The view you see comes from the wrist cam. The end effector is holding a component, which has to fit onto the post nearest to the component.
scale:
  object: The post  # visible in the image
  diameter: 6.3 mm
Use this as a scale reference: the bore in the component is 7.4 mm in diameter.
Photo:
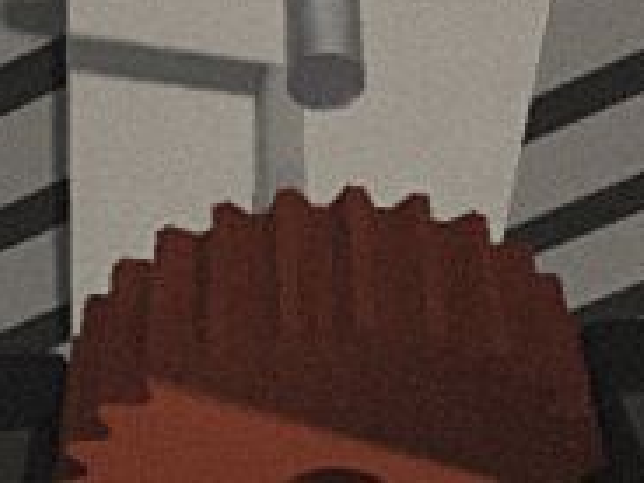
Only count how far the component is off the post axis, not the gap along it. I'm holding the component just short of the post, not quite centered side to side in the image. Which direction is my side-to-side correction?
Rightward.

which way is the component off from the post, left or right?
left

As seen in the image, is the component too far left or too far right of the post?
Too far left

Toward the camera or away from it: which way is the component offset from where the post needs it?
Away
